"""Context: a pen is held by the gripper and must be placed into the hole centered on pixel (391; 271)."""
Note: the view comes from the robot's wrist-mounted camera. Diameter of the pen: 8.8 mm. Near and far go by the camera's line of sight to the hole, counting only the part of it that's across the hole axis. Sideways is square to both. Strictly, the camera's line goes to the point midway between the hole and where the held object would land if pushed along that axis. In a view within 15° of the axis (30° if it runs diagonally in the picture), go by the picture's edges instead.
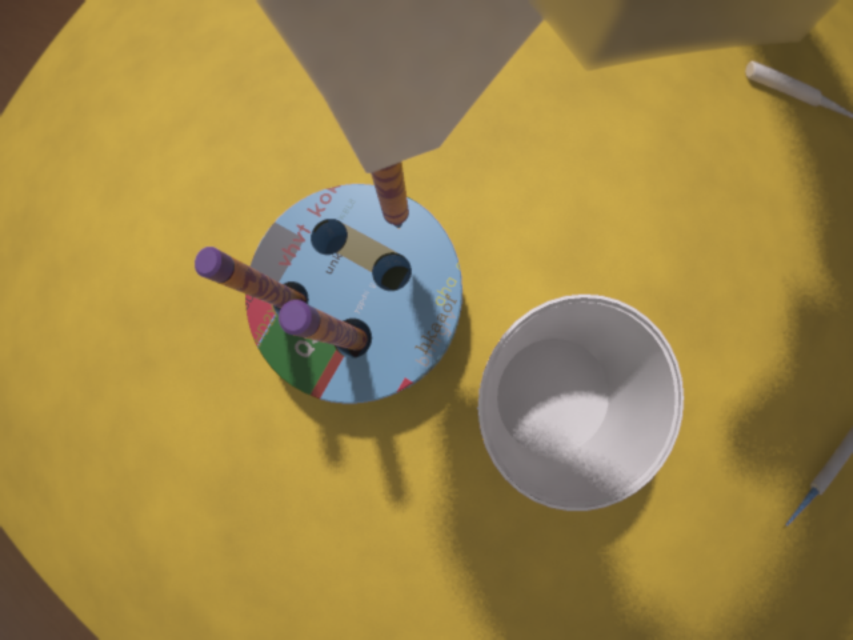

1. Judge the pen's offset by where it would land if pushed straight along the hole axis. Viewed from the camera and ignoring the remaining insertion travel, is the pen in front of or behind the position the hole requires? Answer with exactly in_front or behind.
behind
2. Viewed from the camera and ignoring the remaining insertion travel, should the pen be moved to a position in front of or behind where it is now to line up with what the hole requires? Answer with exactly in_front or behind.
in_front
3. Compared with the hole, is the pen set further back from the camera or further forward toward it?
Further back
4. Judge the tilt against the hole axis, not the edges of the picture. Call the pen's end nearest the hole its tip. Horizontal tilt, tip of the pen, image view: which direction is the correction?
Right
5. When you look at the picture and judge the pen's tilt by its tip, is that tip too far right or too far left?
The tip is too far left.
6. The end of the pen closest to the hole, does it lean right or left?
It leans left.
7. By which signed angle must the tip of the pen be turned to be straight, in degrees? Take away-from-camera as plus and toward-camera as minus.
+1.6°
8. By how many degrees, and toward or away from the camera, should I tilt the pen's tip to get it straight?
1.6 degrees, away from the camera.
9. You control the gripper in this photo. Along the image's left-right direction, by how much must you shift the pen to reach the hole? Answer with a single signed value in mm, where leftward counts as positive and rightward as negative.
+9.4 mm
